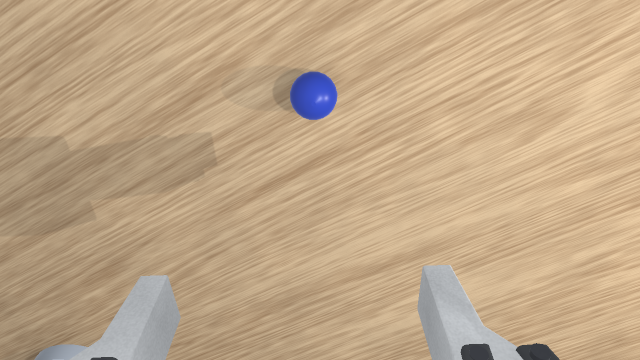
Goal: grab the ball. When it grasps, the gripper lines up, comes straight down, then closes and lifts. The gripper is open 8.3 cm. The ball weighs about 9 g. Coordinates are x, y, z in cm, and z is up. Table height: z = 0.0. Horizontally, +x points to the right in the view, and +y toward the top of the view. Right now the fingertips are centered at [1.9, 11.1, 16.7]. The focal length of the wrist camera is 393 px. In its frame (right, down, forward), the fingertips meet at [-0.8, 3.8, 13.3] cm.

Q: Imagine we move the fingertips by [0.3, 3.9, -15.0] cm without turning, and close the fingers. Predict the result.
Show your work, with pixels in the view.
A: Open fingertips: [242, 67] and [376, 61]
Their height above the table: 1.7 cm
Way in: clear.
The fingers overlap it by 1.0 cm from their tips.
They only catch its edge, so the first finger pushes it aside.
Answer: A finger catches its edge, and pushes it aside.

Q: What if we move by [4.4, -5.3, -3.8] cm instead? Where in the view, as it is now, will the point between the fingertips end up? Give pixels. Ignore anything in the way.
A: [391, 311]

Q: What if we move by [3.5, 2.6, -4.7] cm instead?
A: [385, 161]

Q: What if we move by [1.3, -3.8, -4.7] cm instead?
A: [329, 275]

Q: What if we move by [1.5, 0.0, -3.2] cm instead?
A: [337, 234]
